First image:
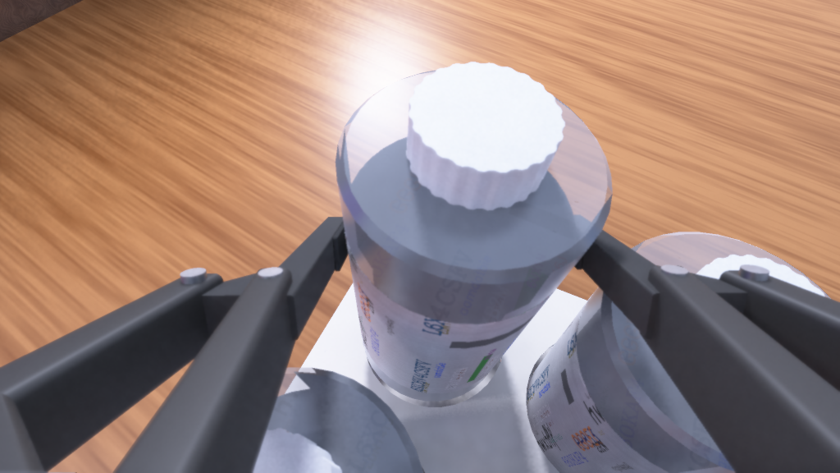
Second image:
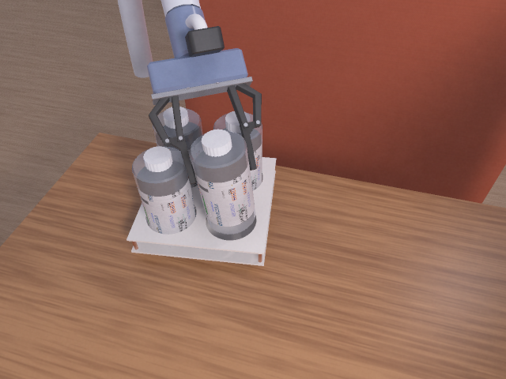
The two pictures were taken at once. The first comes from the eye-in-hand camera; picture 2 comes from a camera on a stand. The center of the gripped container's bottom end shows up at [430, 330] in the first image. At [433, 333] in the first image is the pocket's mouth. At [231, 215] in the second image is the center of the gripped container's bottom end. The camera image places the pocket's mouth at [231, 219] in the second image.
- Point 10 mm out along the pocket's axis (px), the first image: [433, 325]
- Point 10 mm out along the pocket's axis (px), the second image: [230, 214]
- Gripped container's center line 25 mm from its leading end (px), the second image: [229, 203]
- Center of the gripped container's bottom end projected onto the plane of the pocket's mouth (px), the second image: [231, 219]
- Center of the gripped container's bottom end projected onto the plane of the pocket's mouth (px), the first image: [430, 335]
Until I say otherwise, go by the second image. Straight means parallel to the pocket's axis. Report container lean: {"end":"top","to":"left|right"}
{"end":"top","to":"left"}
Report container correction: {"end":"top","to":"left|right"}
{"end":"top","to":"right"}
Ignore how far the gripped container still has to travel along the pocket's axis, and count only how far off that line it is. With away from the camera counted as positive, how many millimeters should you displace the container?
-1.3 mm
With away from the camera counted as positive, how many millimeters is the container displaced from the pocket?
1.3 mm
